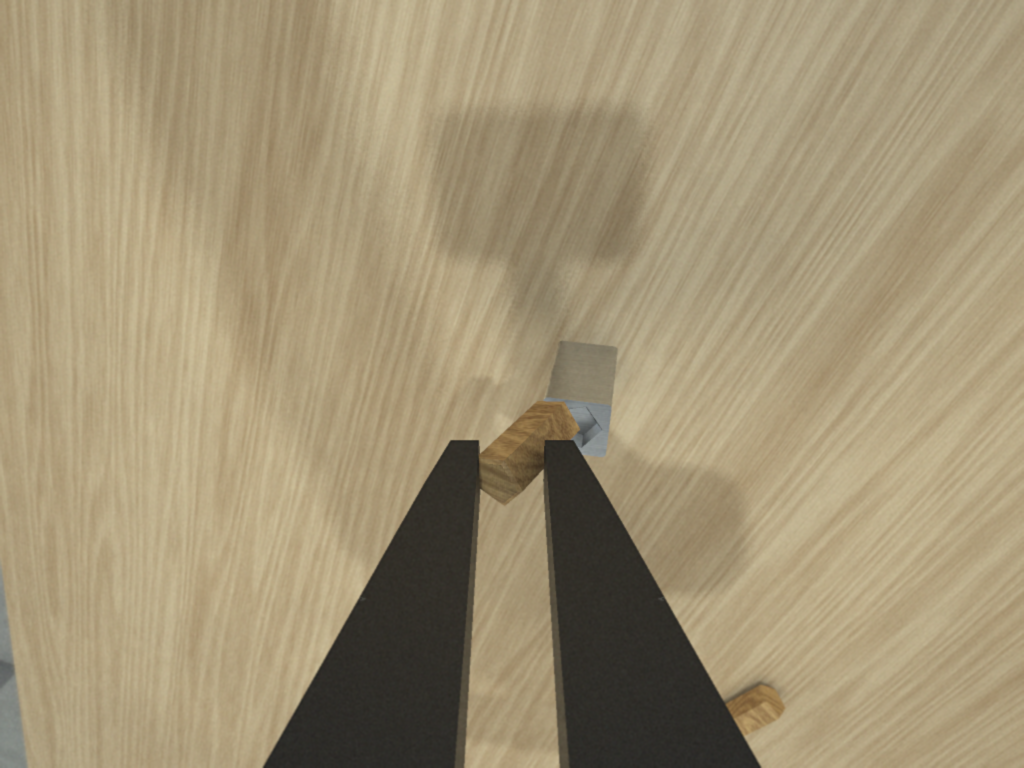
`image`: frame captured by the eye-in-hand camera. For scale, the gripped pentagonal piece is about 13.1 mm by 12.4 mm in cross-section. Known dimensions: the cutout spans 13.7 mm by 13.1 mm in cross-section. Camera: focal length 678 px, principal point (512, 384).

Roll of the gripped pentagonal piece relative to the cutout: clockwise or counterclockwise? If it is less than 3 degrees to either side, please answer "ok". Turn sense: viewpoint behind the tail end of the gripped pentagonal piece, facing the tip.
ok

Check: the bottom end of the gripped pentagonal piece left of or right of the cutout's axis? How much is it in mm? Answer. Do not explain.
left, 4.9 mm

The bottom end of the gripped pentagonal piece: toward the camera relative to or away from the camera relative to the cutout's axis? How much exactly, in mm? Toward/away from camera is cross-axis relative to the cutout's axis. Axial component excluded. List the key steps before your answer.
Tip at (557, 419), cutout at (575, 427)
Gap along the axis ≈ 10.4 mm
Pushed straight in, it lands at (562, 397)
Its miss has a component of 27.2 px toward the camera
Scale that way ≈ 3.09 px/mm
Offset = 27.2 / 3.09 = 8.8 mm
Answer: toward, 8.8 mm

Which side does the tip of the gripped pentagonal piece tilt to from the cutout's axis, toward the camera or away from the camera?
toward
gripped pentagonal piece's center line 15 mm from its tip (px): (526, 450)
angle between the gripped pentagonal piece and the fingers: 32 degrees
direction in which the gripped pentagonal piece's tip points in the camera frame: [0.53, -0.45, 0.72]
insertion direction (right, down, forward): [0.18, -0.51, 0.84]
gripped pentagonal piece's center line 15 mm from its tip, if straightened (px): (549, 455)
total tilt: 22 degrees
